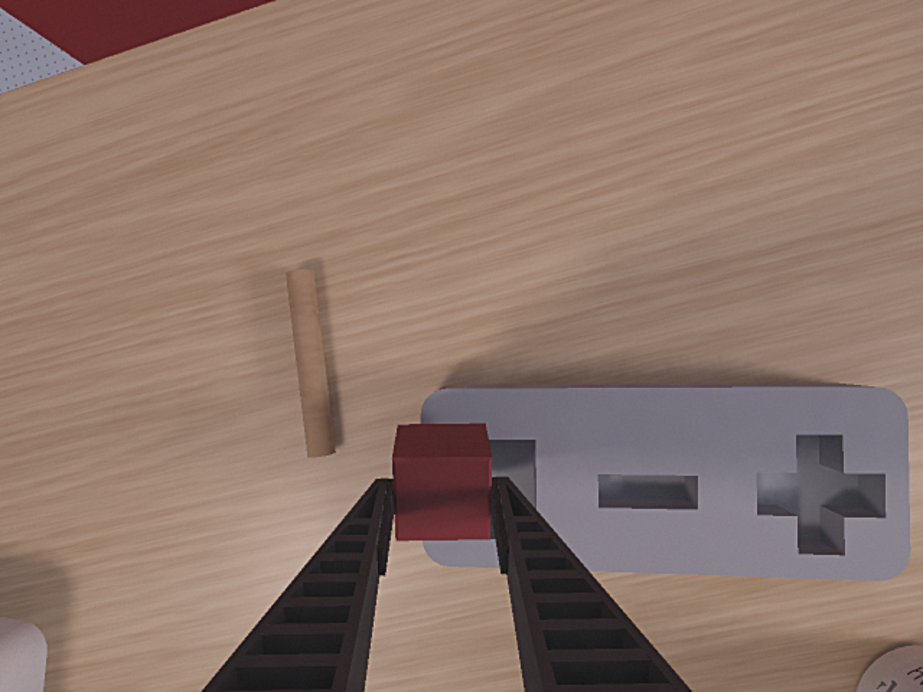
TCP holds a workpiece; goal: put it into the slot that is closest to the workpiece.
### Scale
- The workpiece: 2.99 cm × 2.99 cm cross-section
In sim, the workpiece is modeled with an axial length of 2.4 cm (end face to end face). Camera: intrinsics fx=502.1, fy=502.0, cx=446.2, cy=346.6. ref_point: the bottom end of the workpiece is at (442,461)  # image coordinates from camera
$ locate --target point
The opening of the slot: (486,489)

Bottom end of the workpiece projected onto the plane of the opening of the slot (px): (444,457)
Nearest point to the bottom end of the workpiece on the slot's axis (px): (485,494)
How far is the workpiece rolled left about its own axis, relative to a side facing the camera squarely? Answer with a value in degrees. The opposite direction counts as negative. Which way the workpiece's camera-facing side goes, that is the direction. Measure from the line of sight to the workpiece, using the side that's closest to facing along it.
0
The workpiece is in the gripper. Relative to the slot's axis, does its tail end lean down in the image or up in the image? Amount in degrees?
Down, 18°
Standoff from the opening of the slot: 6.2 mm
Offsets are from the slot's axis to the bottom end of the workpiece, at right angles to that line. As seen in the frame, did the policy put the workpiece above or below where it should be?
Above
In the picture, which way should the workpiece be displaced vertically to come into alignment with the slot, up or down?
Down
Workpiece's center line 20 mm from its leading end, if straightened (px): (434,475)
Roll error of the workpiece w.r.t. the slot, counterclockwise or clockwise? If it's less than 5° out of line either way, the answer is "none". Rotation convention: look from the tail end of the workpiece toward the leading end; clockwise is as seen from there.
none
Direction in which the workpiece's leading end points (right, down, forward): [-0.01, -0.31, 0.95]
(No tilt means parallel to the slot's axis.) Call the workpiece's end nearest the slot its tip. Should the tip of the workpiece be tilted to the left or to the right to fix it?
The tip should be tilted to the right.
